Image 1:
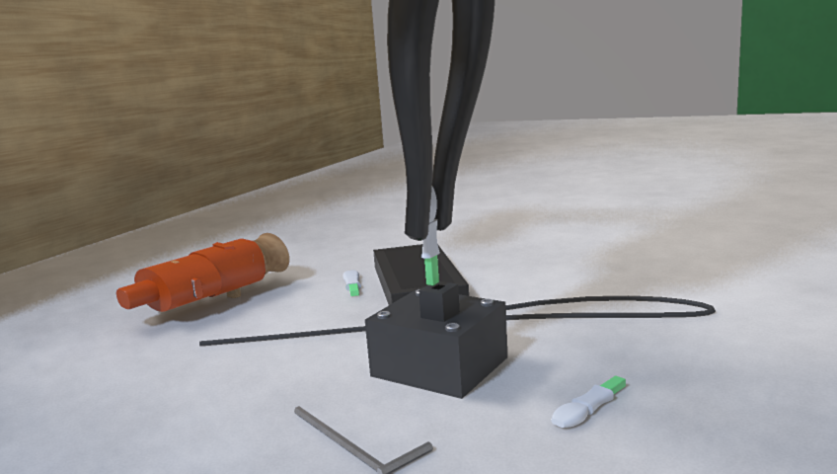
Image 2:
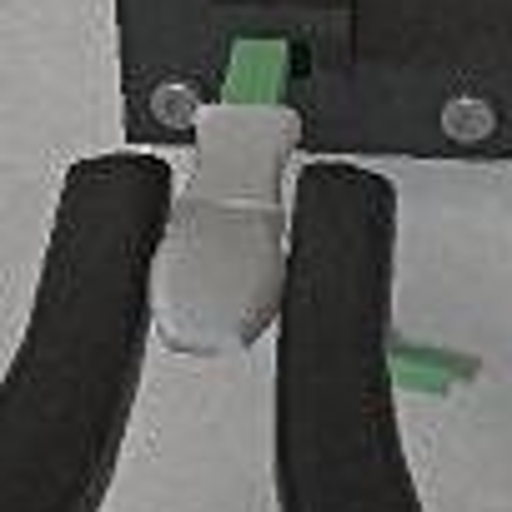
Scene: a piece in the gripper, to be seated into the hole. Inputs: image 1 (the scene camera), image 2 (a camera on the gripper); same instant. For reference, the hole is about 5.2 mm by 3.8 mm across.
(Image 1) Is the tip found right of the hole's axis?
no
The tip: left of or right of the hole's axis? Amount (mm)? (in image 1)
left, 2.1 mm
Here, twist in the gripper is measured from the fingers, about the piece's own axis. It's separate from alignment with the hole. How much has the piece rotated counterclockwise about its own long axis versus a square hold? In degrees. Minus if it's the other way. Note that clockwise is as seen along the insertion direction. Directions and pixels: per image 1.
0
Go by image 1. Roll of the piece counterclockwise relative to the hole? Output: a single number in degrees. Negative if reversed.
0
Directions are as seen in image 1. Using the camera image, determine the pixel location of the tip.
(432, 283)
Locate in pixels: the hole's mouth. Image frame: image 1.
(438, 287)
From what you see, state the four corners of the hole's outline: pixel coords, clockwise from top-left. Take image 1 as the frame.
(430, 288), (437, 284), (446, 285), (439, 289)
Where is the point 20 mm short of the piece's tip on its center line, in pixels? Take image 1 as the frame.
(429, 233)
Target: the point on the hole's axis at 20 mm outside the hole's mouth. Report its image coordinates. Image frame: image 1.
(435, 237)
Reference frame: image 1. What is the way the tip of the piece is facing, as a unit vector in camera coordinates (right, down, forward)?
[0.07, 0.96, 0.26]
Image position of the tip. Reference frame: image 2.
(261, 54)
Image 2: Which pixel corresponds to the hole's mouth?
(279, 60)
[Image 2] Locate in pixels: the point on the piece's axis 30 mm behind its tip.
(220, 267)
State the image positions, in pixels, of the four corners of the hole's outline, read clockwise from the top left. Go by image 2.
(249, 39), (310, 42), (310, 80), (250, 77)
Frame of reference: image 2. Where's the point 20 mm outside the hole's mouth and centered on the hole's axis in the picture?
(256, 191)
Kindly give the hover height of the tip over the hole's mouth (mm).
1.8 mm
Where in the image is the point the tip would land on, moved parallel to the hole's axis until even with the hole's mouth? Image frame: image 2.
(264, 43)
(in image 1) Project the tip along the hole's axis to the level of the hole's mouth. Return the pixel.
(433, 287)
